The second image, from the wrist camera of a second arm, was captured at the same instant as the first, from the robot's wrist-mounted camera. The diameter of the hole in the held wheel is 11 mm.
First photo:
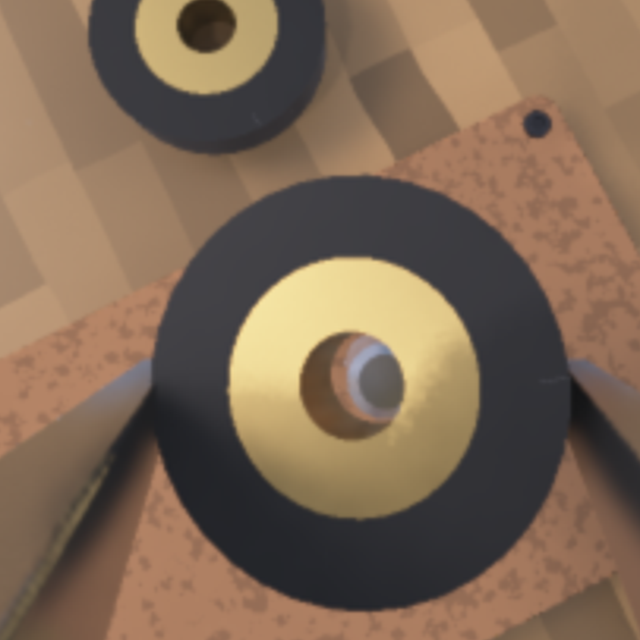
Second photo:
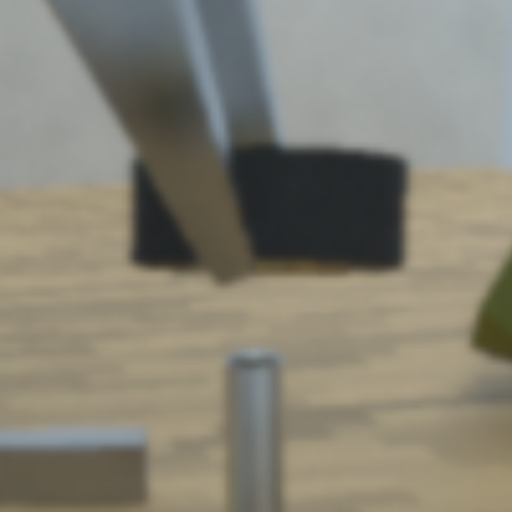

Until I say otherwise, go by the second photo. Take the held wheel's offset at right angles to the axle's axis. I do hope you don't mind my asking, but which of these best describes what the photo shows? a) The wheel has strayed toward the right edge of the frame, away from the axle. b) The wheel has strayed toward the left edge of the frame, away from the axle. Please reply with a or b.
a

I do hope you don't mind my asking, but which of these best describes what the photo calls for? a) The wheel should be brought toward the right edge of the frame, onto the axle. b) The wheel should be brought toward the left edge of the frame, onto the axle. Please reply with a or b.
b

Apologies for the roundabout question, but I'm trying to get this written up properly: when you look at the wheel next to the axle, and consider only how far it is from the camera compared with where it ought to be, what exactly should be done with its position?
Move it closer to the camera

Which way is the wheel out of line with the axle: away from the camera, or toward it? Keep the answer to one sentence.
It is out of line away from the camera.

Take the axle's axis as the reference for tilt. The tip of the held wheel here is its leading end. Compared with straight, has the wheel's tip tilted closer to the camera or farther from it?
Closer to the camera.

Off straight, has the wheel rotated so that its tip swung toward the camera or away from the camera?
Toward the camera
